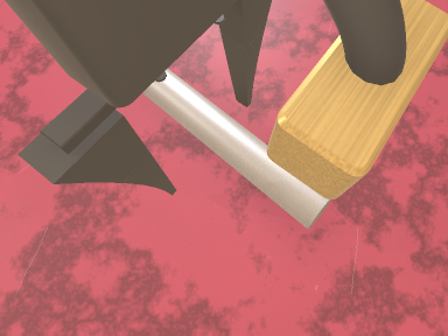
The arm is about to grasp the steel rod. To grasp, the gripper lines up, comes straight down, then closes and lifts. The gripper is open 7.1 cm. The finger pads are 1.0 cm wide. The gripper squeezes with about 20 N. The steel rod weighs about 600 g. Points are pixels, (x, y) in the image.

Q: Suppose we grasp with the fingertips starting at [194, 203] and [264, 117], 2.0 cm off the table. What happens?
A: It slips out of the fingers as they lift.
